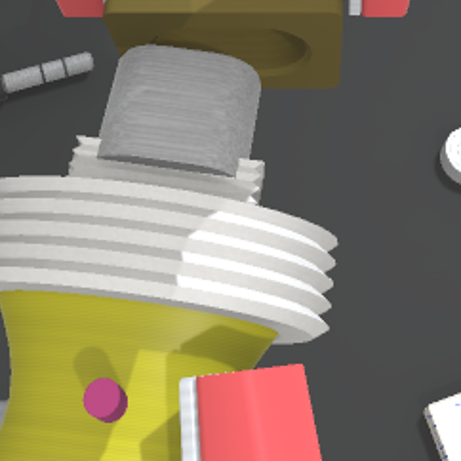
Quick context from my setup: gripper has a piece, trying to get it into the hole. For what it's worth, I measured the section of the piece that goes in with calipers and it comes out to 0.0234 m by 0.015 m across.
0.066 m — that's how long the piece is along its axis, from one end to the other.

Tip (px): [191, 69]
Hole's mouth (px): [230, 53]
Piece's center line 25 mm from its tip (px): [159, 219]
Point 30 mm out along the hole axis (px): [219, 241]
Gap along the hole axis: 1 mm
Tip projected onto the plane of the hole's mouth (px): [192, 61]
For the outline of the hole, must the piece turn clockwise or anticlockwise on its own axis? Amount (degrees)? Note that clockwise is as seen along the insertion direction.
5° anticlockwise
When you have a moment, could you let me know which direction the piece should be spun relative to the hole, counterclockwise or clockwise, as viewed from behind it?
Counterclockwise
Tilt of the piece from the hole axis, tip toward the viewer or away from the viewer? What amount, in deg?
1° away
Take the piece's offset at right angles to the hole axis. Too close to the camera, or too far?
Too far.
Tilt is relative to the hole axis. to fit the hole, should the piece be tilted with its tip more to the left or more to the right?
left
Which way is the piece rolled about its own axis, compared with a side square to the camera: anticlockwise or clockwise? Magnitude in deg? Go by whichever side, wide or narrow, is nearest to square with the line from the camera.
8° anticlockwise
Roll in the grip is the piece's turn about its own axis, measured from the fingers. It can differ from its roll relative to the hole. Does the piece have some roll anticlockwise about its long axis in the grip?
No
